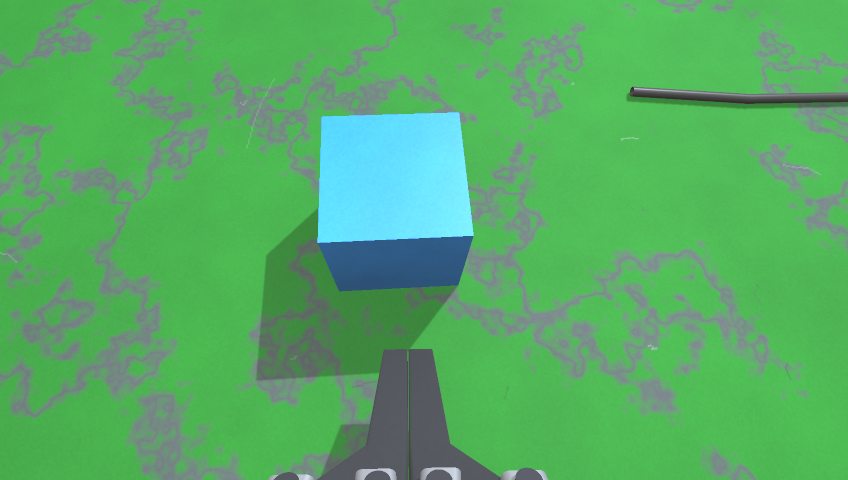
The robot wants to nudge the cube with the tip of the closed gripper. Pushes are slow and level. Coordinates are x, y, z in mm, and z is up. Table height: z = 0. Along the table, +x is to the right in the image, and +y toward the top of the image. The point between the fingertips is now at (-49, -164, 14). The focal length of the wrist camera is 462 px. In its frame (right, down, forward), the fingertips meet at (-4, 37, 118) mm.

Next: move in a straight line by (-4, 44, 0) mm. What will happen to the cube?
It slides along with almost no turn.
